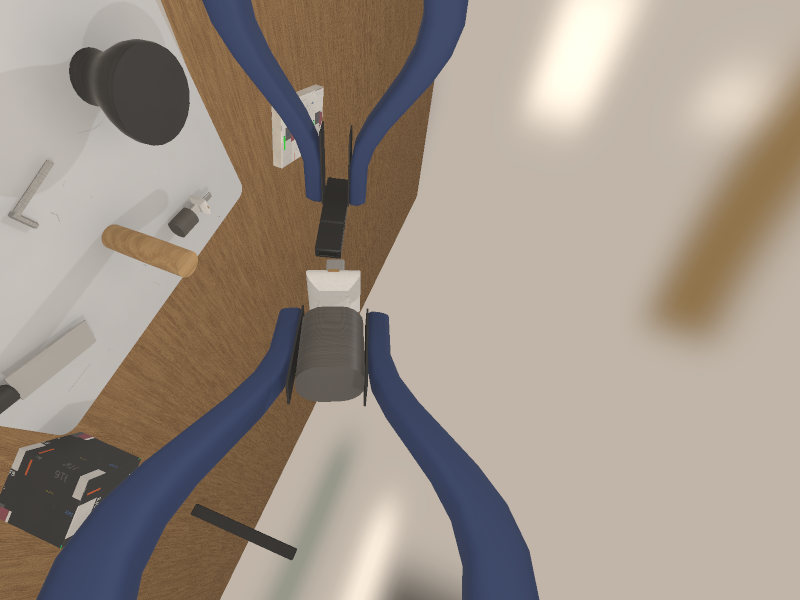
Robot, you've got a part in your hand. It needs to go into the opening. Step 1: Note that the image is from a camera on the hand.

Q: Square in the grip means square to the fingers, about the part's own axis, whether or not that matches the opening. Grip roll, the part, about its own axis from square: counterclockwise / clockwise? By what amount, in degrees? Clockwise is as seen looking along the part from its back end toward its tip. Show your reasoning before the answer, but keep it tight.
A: Across its tip, its midline runs from (326, 261) to (344, 261)
Square in the fingers, that would run from (326, 260) to (344, 261)
So it's rolled about 2° counterclockwise
Answer: 2 degrees counterclockwise

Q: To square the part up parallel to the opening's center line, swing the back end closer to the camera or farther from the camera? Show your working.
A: If it were straight, the part would be seen about 52° from end-on
It's seen about 37° from end-on
Its back end leans 52 - 37 = 15° closer to the camera, so its tip points farther from the camera
Answer: farther

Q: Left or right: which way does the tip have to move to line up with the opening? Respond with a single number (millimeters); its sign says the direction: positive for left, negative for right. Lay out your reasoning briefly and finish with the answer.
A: Tip at (335, 261), opening at (327, 254)
Gap along the axis ≈ 2.7 mm
Pushed straight in, it lands at (336, 255)
Its miss has a component of 8.6 px right
Scale that way ≈ 2.68 px/mm
Offset = 8.6 / 2.68 = 3.2 mm
Answer: 3.2

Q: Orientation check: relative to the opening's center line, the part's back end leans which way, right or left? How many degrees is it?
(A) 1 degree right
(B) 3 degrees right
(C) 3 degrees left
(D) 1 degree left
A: B
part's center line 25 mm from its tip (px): (333, 307)
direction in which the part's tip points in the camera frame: [-0.09, -0.68, 0.73]
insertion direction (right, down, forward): [0.02, -0.84, 0.54]
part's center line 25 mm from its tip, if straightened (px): (327, 318)
